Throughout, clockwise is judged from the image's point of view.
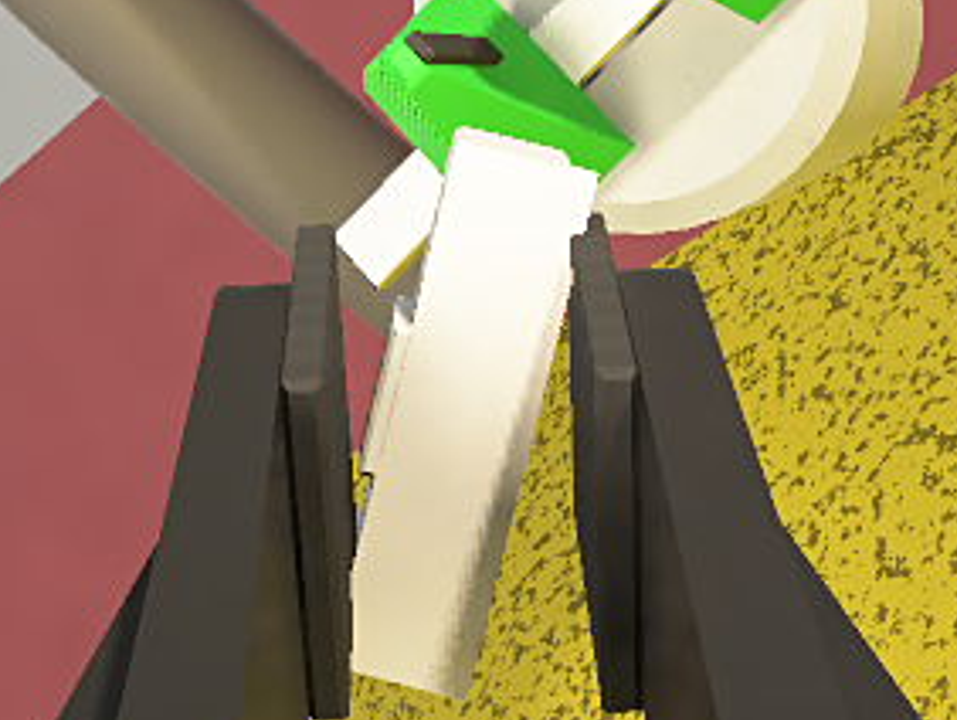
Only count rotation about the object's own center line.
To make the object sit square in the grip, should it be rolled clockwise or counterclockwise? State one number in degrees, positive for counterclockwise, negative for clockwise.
+17
